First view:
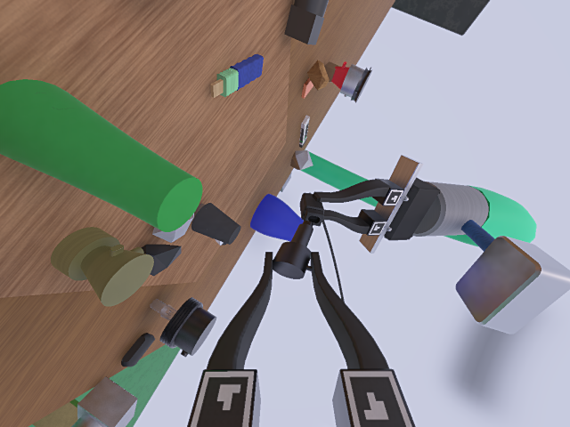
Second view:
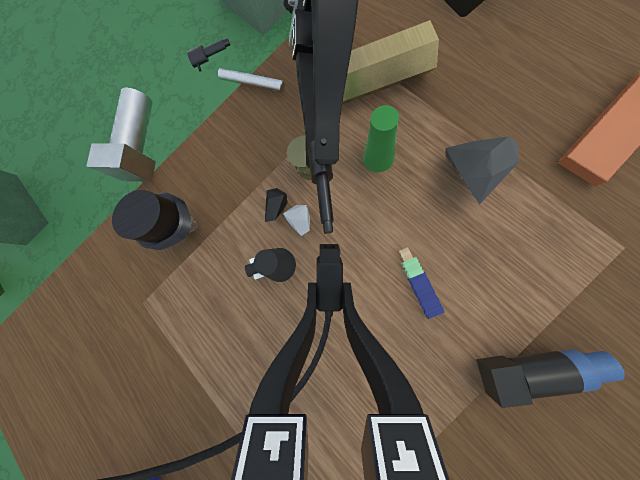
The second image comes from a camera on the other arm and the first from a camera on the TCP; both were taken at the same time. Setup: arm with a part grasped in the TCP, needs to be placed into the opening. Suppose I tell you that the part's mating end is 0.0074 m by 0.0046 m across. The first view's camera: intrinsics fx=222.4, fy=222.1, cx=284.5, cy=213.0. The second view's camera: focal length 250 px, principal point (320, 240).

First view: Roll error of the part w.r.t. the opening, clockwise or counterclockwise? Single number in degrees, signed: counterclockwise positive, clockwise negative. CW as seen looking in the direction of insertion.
7
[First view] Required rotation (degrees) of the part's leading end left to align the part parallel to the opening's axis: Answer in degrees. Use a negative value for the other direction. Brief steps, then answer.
Leading end at (308, 223)
30 mm back along its center line: (296, 250)
If it were straight, that would be at (312, 250)
The difference has a component of 16.3 px left
At about 1.65 px/mm, that's 16.3 / 1.65 = 9.9 mm
Its back end leans asin(9.9 / 30) = 19° that way, so its leading end points right
Answer: 19
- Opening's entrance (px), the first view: (313, 219)
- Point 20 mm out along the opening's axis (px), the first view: (317, 235)
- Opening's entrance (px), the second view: (329, 246)
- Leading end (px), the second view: (328, 232)
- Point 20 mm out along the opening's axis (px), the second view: (329, 207)
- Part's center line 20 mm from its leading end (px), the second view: (324, 195)
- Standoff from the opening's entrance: 6.5 mm
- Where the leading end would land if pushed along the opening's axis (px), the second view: (328, 244)
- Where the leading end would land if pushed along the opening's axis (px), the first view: (307, 218)
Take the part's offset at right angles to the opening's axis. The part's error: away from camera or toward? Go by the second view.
Away from the camera.
